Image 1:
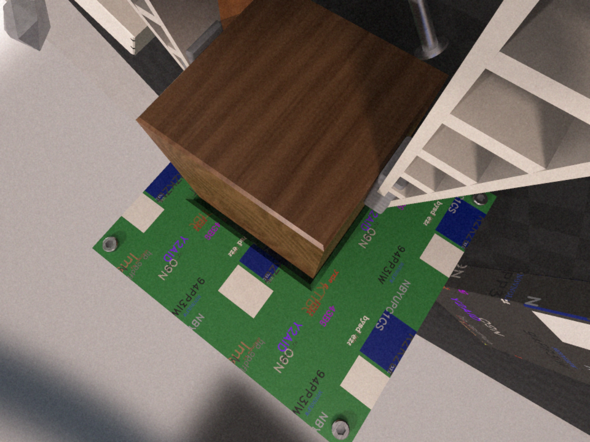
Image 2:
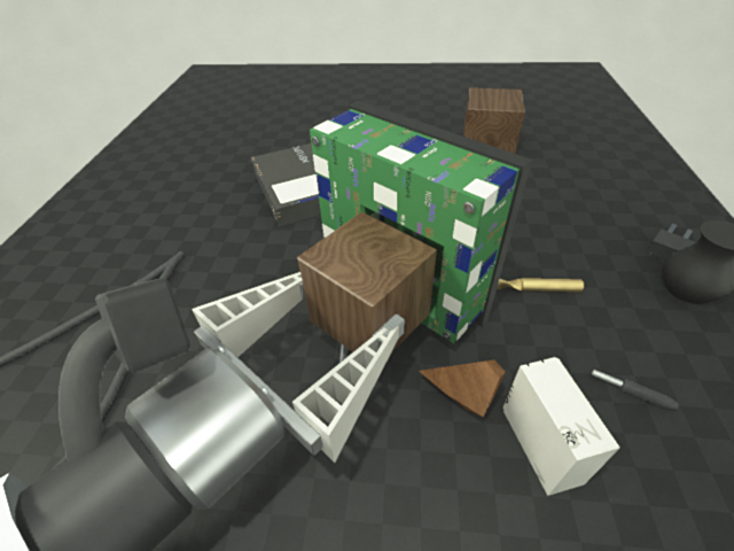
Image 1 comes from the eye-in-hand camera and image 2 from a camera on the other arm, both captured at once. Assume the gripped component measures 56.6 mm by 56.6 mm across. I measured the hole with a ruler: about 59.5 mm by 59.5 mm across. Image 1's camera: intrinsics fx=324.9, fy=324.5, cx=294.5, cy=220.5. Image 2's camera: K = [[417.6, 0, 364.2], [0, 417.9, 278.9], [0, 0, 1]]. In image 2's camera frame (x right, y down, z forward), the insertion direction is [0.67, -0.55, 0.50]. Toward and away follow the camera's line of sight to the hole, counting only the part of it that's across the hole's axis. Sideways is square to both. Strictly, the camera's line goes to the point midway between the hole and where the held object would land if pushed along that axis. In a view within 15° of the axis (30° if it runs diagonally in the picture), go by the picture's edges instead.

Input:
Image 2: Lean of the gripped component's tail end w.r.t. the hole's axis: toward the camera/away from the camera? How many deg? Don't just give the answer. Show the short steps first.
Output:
If it were straight, the gripped component would be seen about 55° from end-on
It's seen about 55° from end-on
Its tail end leans 55 - 55 = 0°
Answer: 0°
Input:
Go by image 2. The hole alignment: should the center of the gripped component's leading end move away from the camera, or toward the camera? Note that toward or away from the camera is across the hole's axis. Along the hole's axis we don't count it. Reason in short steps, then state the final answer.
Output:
Image 2: leading end at [397, 263], hole at [398, 263]
Image 1: leading end at [296, 182], hole at [293, 182]
Let g be the gap along the axis, d the offset away from image 2's camera, and s the offset downward in image 2
s ≈ -0.6 mm
In image 2 it looks 0.9 mm out along the axis: 0.82 g + 0.58 d = 0.9
In image 1 it looks 1.3 mm across the axis (right is positive): 0.94 d - 0.34 s = 1.3
Solving: g = 0.3 mm, d = 1.2 mm
Answer: toward
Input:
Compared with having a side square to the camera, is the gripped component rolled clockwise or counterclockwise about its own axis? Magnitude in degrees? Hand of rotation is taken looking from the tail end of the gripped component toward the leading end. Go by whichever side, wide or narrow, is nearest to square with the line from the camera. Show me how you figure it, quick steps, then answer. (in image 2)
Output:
Across its leading end, its midline runs from [365, 245] to [432, 283]
Square to the camera, that would run from [369, 231] to [424, 296]
So it's rolled about 33° counterclockwise
Answer: counterclockwise, 33°
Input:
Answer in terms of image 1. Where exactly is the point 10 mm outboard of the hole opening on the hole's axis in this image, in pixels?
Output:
[292, 172]
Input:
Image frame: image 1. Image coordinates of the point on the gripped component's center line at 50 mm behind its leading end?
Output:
[295, 108]
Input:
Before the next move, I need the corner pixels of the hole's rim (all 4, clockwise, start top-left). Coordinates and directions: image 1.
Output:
[278, 97], [392, 167], [310, 284], [191, 197]
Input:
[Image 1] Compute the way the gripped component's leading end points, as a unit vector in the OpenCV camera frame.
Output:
[0.01, 0.28, 0.96]
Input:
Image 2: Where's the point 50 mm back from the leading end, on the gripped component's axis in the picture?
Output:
[343, 309]
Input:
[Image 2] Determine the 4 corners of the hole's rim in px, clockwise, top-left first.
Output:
[362, 207], [442, 248], [433, 316], [365, 275]
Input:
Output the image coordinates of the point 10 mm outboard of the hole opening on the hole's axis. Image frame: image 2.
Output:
[388, 271]
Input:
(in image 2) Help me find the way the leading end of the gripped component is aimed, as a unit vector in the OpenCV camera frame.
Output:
[0.66, -0.55, 0.51]
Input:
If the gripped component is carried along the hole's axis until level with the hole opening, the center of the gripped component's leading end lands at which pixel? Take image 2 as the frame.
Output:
[397, 263]
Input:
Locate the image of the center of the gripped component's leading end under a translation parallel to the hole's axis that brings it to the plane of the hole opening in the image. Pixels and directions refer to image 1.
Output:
[296, 183]
